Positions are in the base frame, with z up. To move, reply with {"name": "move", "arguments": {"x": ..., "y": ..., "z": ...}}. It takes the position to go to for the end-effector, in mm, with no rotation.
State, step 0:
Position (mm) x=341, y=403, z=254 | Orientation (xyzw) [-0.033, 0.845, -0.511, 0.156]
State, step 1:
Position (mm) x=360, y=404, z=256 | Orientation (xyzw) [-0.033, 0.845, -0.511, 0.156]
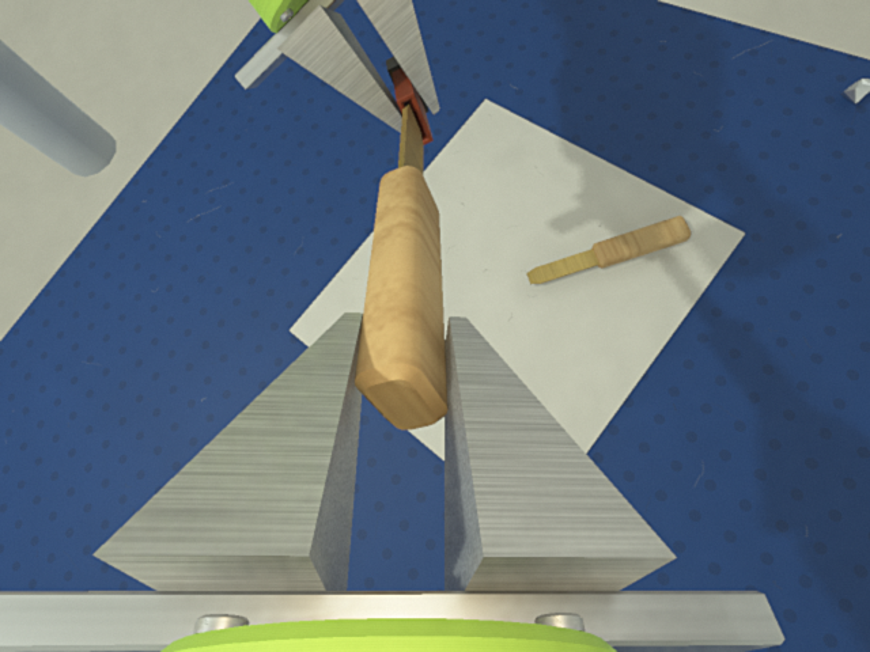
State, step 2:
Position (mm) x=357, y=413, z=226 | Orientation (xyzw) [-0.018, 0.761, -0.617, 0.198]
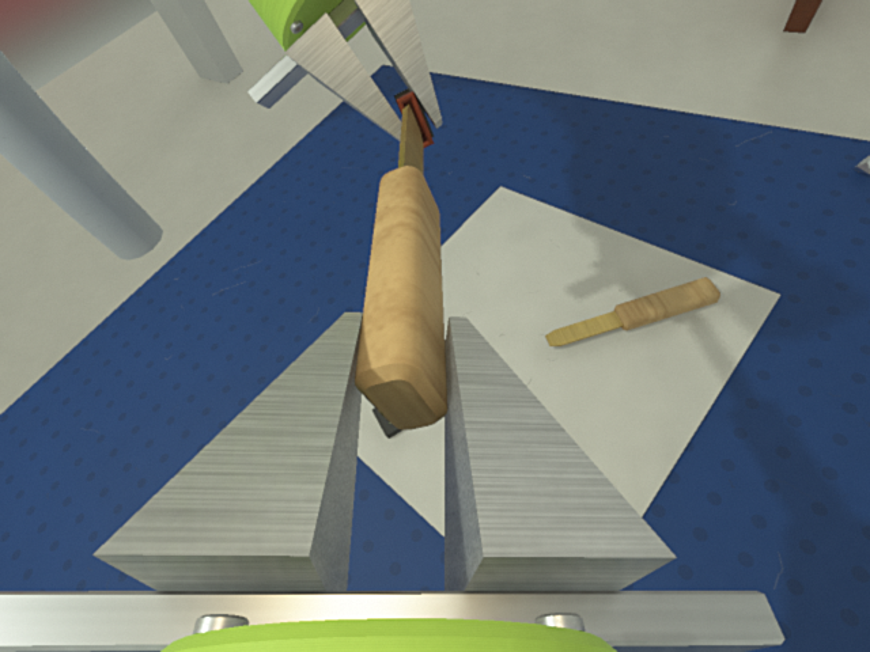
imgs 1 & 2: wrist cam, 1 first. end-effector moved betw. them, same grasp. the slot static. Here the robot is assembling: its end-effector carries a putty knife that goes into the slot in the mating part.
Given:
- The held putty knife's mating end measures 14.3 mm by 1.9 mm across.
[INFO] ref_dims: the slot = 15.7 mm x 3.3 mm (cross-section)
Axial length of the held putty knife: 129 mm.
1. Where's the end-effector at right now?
x=357, y=413, z=226

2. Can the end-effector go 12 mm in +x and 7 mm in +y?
{"name": "move", "arguments": {"x": 369, "y": 420, "z": 226}}

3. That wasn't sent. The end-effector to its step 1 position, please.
{"name": "move", "arguments": {"x": 360, "y": 404, "z": 256}}
